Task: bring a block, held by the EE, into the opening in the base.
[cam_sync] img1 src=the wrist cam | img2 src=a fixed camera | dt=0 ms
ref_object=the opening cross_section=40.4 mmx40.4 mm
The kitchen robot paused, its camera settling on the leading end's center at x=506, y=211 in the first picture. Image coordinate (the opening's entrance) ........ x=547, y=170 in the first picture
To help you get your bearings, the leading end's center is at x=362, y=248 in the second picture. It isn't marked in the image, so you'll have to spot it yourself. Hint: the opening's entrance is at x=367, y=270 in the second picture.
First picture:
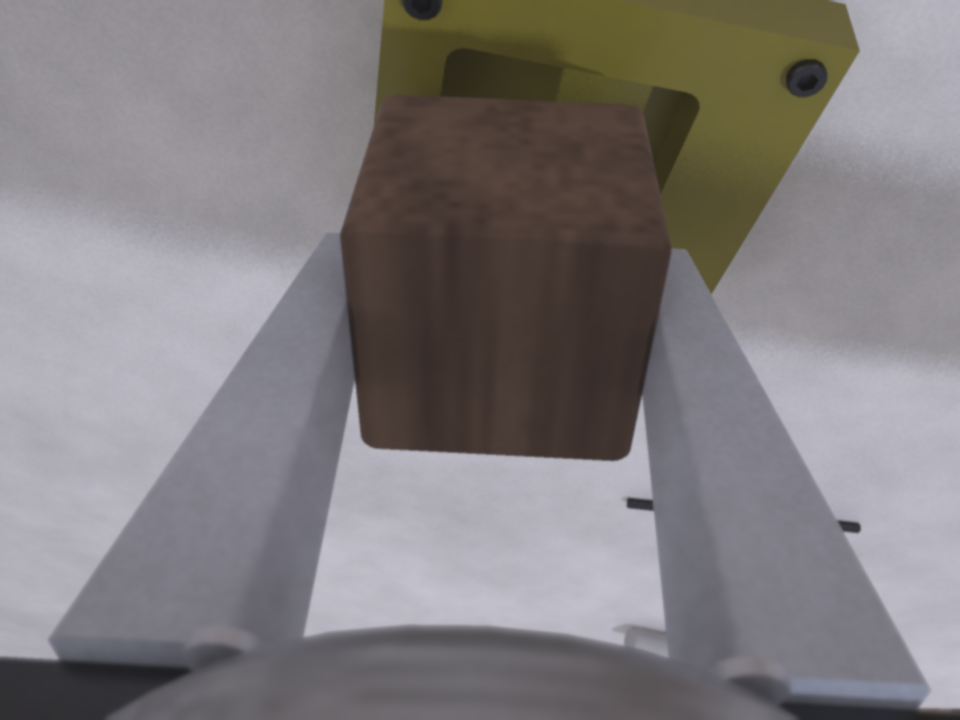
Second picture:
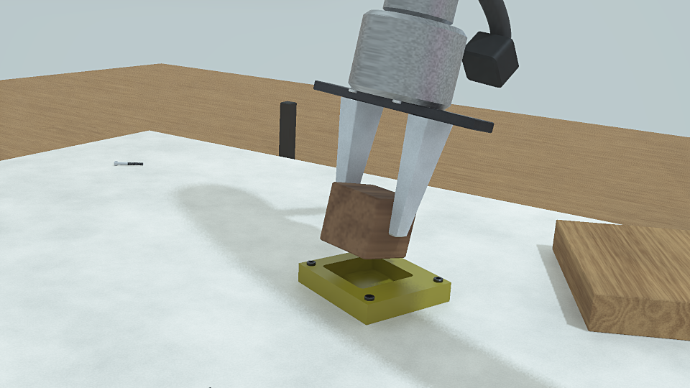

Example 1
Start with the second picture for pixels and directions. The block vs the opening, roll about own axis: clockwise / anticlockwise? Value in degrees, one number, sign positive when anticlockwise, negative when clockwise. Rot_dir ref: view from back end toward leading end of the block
9.2
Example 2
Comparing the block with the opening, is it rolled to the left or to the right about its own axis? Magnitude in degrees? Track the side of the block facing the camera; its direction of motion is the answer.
9.2° right
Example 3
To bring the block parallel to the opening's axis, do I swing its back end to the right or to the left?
left
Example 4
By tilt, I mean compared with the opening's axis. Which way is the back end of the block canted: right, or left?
It's canted right.
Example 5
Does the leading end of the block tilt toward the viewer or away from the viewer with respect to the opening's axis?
toward
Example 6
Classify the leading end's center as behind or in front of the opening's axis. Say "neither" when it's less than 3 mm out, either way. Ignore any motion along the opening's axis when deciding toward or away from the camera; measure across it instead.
behind
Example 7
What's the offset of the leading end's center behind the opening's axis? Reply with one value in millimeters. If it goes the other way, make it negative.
5.1
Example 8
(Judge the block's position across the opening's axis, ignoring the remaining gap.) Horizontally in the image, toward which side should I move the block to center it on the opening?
The right.
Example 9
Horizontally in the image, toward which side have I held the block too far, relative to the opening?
The left.
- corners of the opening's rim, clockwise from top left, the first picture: x=447, y=44, x=705, y=96, x=625, y=268, x=418, y=231
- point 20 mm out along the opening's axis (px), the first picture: x=543, y=255
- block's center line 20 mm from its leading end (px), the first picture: x=503, y=285
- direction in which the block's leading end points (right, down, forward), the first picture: [0.05, -0.66, 0.75]
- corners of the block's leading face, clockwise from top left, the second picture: x=319, y=239, x=360, y=239, x=404, y=257, x=364, y=259
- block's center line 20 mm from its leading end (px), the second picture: x=370, y=217
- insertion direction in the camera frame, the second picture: [-0.05, 0.96, 0.28]
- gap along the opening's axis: 11.9 mm
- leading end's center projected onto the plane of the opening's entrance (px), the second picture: x=361, y=267
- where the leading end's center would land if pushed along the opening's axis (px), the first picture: x=511, y=162
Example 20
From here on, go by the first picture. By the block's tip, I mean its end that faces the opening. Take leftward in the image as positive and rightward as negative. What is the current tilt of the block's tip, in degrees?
1.7°
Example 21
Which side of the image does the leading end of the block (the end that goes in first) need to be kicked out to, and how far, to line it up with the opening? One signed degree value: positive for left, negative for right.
-1.7°
